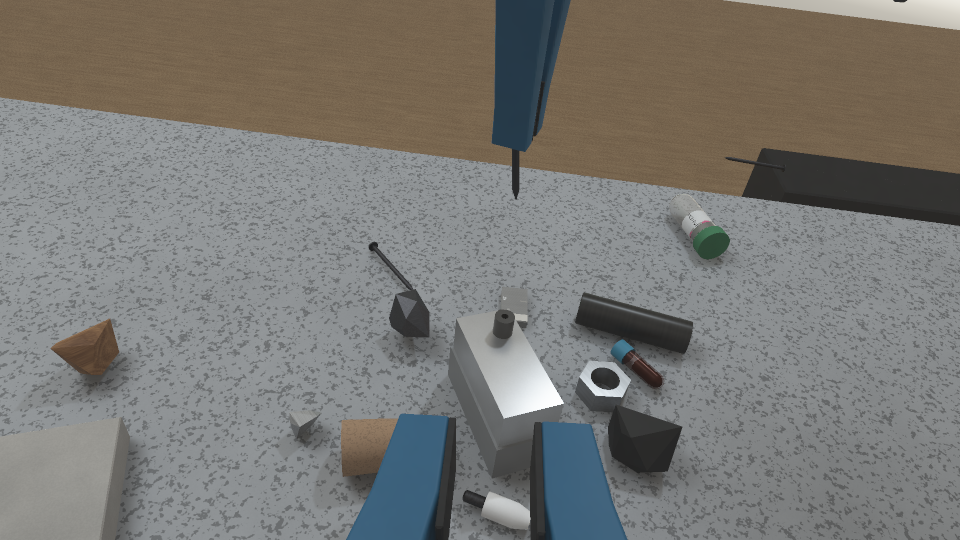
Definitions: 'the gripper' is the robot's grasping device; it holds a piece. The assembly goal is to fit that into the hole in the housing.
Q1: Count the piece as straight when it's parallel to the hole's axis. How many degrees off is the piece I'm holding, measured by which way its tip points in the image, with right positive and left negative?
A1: 8°

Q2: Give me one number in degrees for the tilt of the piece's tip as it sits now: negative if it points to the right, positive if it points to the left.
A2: -8°

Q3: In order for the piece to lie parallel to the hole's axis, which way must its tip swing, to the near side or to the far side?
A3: far side

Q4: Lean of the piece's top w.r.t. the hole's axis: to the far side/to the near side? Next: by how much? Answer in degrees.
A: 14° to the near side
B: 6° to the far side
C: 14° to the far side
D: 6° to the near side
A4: B

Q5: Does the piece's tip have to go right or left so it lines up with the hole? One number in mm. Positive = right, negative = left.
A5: +3.4

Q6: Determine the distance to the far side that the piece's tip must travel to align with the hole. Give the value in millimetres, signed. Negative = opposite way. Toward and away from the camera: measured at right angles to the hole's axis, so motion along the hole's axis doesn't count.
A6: -0.4

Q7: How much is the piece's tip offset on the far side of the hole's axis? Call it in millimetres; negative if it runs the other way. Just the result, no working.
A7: +0.4

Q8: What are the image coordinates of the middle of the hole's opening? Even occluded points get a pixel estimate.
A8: (505, 316)

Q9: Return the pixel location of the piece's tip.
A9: (515, 199)

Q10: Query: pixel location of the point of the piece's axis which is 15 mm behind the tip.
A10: (515, 167)

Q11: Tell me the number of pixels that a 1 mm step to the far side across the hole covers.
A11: 1.3

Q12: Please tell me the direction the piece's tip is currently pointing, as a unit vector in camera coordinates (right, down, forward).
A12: [0.04, 0.84, 0.53]

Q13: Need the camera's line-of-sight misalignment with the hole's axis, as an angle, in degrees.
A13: 47

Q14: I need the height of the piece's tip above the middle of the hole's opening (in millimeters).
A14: 69.9

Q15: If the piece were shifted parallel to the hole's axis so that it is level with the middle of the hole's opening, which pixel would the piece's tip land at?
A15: (498, 314)

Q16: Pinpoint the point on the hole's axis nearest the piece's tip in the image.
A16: (523, 201)

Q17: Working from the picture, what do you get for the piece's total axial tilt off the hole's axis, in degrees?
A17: 10
